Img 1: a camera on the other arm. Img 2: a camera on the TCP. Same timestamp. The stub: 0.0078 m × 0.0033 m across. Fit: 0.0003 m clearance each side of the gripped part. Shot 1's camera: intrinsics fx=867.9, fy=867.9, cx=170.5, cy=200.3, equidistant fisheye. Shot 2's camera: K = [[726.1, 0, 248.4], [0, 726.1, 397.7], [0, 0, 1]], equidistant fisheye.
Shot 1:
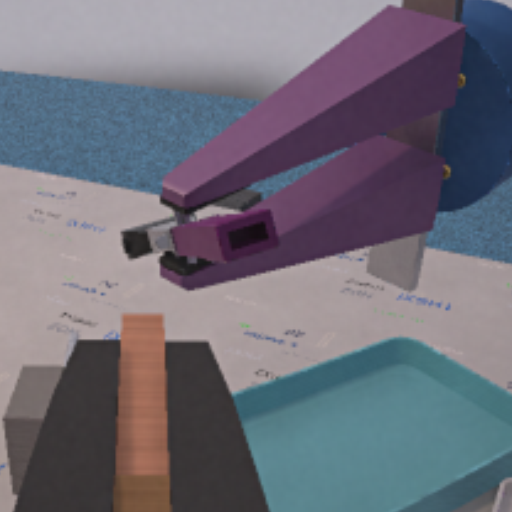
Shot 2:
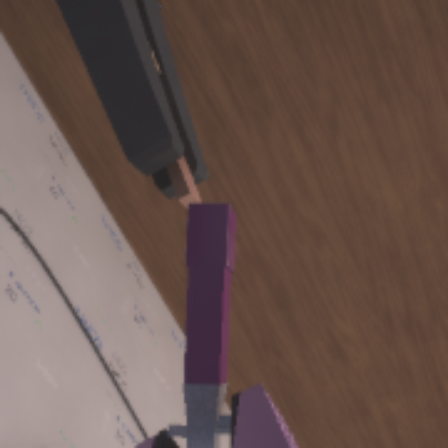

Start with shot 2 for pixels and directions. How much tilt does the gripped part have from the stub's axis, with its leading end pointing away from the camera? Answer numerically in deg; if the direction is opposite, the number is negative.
-21
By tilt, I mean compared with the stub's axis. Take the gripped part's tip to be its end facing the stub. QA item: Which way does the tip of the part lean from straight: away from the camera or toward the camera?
The tip leans 21° toward the camera.
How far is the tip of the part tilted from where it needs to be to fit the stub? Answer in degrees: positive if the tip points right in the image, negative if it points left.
+23°
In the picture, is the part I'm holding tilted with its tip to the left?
No
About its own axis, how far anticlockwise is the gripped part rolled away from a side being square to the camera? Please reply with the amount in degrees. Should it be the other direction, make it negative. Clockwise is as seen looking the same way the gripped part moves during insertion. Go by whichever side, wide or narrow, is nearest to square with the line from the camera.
+8
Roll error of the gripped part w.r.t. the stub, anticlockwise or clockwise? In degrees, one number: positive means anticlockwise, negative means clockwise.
-13
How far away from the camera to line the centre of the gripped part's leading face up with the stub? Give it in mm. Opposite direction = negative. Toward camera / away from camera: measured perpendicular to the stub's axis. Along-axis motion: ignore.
+22
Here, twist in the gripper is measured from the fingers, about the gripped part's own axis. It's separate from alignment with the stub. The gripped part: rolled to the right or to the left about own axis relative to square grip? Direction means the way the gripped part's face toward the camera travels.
Right
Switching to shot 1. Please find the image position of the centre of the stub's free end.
(142, 321)
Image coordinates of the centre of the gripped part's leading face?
(248, 235)
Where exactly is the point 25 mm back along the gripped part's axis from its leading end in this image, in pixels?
(209, 235)
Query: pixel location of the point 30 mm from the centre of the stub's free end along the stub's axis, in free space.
(143, 244)
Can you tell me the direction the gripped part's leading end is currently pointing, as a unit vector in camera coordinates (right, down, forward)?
[0.26, -0.04, -0.96]
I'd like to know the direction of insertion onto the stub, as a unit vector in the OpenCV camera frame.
[0.02, 0.44, -0.90]
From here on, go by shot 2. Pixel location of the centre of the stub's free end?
(191, 203)
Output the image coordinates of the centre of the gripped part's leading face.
(213, 208)
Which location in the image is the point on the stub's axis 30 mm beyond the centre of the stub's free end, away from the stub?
(232, 312)
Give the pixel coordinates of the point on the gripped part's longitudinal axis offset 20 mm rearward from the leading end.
(208, 309)
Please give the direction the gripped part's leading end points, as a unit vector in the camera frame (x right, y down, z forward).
[0.04, -1.00, -0.08]
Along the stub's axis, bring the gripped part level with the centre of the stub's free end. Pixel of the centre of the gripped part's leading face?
(187, 143)
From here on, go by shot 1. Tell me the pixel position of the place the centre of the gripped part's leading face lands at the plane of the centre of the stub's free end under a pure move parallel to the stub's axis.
(257, 280)
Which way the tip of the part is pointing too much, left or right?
It points too much to the right.
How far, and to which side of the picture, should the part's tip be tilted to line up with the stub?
17° to the left
